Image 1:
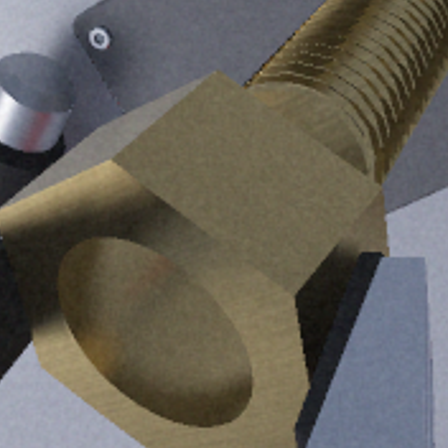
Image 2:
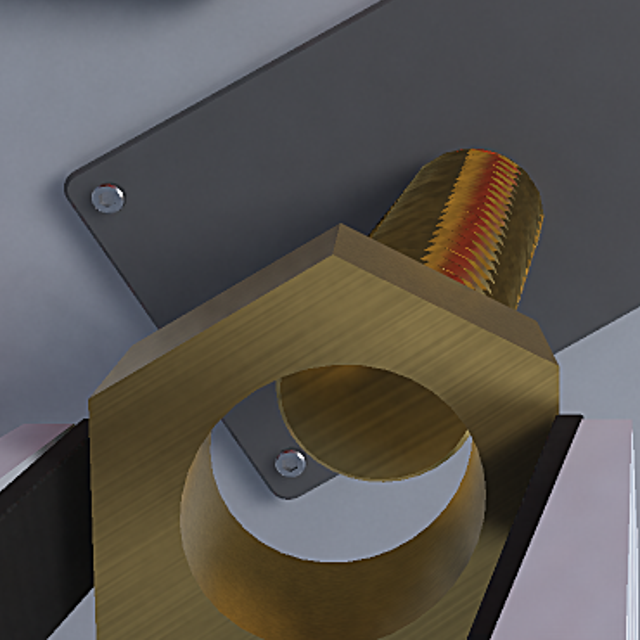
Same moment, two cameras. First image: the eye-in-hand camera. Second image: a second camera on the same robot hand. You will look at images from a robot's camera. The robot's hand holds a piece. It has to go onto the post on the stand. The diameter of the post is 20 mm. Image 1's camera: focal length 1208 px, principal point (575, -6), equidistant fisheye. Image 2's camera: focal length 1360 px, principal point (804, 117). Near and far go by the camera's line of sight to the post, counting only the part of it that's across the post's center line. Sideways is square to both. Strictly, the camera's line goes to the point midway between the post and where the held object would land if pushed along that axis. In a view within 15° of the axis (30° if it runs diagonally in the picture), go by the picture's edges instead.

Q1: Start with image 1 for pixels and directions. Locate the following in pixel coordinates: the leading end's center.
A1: (245, 234)
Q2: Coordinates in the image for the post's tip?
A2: (287, 168)
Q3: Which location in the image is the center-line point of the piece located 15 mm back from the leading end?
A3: (163, 323)
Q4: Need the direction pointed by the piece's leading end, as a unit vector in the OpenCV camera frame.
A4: [0.30, -0.39, 0.87]
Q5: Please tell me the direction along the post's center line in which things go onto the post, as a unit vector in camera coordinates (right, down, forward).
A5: [0.11, -0.30, 0.95]
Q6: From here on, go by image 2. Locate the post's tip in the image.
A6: (379, 389)
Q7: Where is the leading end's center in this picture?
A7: (344, 440)
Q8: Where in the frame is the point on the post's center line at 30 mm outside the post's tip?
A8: (297, 542)
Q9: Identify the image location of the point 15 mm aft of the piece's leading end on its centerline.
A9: (338, 498)
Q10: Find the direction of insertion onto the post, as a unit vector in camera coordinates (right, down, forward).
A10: [-0.11, -0.18, 0.98]
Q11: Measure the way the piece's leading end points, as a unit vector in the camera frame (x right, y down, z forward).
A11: [-0.29, -0.06, 0.95]
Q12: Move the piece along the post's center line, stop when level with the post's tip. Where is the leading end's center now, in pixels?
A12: (377, 381)
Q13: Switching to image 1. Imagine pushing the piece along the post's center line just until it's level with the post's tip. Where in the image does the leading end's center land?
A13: (289, 175)
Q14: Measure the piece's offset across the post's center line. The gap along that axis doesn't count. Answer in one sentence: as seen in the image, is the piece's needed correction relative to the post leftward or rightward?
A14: Its needed correction is leftward.
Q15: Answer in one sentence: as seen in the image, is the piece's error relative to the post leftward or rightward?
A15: Its error is rightward.
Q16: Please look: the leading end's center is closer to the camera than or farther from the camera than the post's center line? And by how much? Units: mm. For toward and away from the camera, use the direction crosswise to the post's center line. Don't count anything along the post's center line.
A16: farther, 0.6 mm
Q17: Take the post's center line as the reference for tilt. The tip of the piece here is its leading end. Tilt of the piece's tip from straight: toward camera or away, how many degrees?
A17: Toward, 12°
